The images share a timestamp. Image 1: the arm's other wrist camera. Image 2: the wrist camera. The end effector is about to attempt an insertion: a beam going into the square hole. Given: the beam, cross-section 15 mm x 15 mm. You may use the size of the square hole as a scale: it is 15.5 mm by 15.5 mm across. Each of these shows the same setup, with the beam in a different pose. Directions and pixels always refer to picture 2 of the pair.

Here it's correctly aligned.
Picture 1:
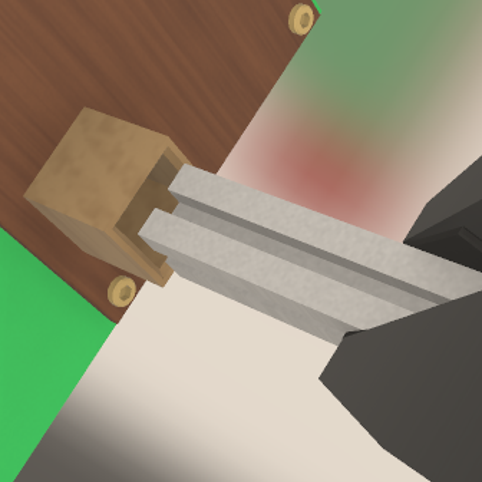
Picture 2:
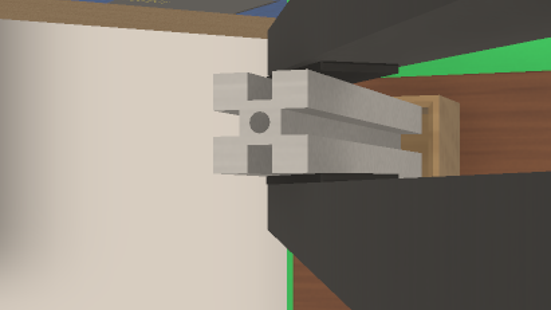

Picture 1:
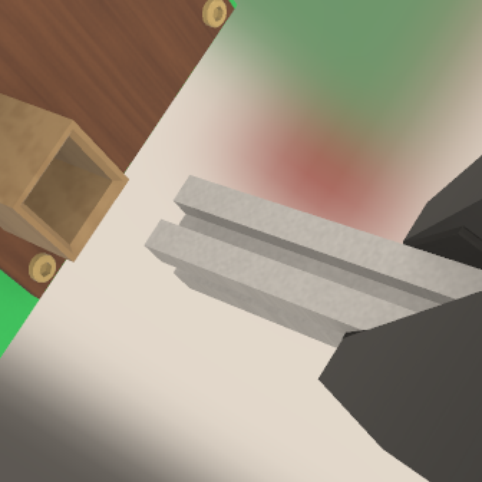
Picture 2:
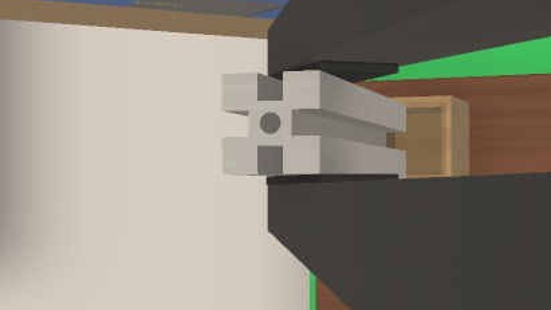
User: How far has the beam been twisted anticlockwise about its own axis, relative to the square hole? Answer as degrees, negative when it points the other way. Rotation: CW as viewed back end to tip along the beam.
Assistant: 0
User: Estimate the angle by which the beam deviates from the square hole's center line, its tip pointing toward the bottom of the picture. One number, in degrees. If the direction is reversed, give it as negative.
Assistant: 0
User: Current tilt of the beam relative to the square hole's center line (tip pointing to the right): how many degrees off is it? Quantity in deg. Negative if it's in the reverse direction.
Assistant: -4
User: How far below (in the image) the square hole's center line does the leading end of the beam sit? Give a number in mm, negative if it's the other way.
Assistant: 2
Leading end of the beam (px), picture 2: (370, 142)
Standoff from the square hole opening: 30 mm
